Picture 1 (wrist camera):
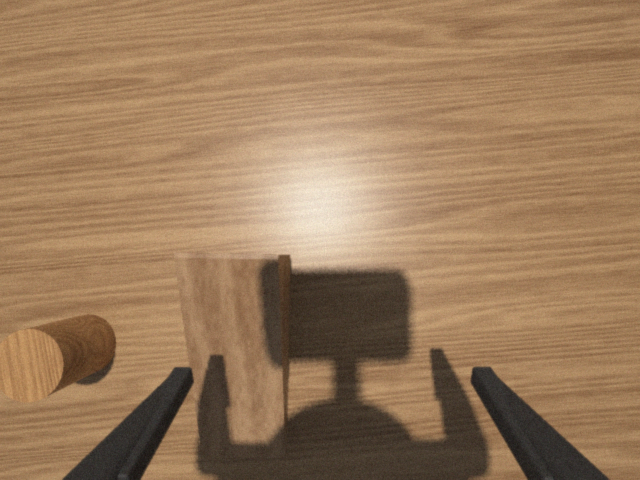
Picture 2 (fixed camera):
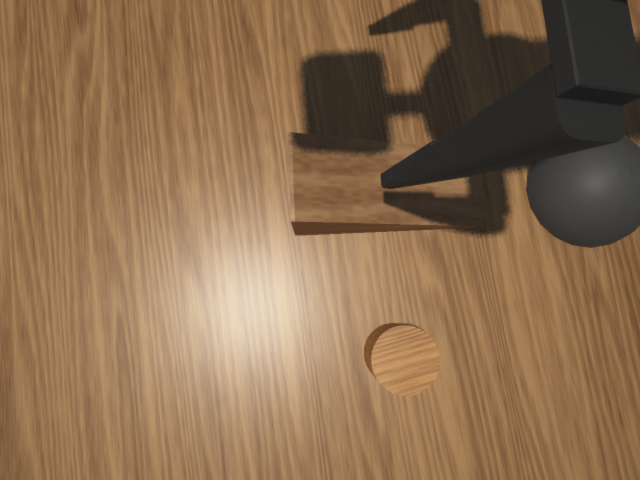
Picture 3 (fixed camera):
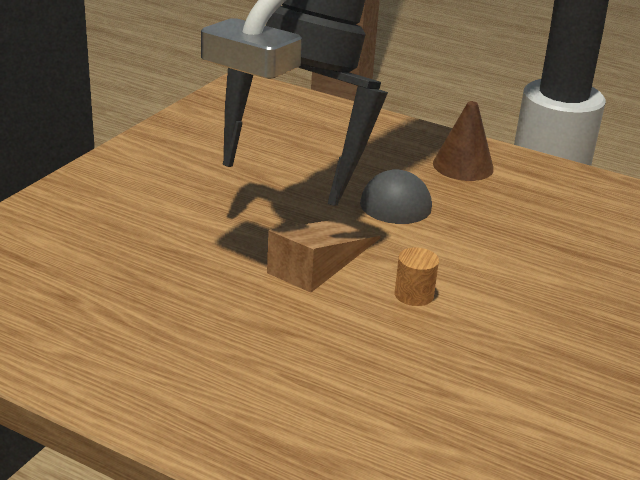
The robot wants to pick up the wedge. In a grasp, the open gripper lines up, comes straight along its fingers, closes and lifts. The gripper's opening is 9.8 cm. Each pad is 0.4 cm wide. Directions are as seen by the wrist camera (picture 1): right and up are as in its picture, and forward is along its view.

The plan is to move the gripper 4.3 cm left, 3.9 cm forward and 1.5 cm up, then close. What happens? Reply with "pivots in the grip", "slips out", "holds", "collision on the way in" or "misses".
holds

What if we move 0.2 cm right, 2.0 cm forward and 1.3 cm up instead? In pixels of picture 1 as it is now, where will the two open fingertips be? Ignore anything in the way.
(215, 324) and (451, 323)

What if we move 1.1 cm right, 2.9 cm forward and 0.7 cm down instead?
(243, 361) and (463, 361)

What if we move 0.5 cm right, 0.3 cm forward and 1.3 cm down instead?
(211, 406) and (481, 407)

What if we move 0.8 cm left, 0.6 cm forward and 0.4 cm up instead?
(178, 357) and (440, 357)

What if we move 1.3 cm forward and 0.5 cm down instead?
(206, 373) and (455, 373)
